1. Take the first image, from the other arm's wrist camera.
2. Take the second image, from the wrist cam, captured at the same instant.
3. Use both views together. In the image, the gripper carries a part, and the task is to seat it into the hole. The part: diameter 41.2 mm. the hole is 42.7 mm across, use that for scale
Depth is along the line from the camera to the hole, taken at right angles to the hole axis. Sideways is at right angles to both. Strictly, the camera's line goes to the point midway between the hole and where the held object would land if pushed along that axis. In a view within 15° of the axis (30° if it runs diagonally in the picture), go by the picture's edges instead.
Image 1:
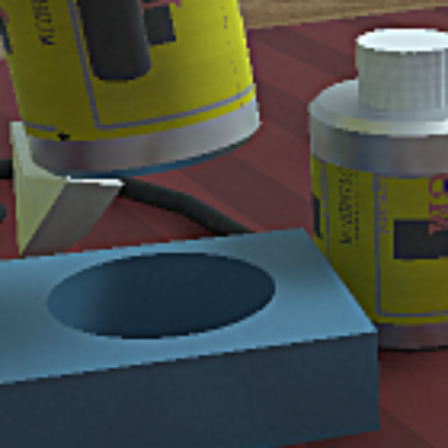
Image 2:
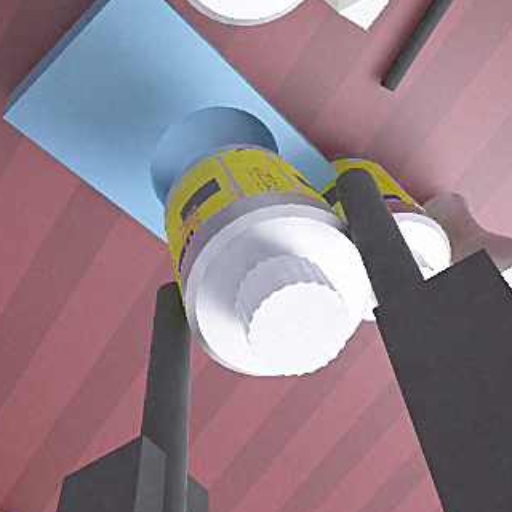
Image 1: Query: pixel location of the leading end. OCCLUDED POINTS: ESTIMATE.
(149, 149)
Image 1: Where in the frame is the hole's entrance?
(163, 292)
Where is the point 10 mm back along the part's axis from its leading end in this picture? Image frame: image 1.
(138, 95)
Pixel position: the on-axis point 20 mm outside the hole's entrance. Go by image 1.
(153, 194)
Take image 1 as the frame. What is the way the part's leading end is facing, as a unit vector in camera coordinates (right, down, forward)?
[0.10, 0.91, 0.39]
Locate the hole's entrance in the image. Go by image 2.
(215, 168)
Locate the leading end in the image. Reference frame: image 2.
(235, 211)
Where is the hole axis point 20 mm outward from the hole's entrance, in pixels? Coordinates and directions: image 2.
(228, 197)
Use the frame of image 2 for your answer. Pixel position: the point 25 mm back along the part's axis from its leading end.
(255, 248)
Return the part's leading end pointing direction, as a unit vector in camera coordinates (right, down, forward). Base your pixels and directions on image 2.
[-0.16, -0.32, 0.93]
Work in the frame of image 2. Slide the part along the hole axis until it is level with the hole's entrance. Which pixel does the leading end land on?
(215, 168)
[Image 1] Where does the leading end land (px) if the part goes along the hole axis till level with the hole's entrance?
(163, 292)
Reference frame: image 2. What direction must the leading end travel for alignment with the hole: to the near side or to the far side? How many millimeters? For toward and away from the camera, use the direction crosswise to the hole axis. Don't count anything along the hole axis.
0 mm
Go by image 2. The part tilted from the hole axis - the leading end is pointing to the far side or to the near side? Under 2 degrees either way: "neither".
Far side
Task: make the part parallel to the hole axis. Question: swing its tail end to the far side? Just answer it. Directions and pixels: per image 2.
Yes
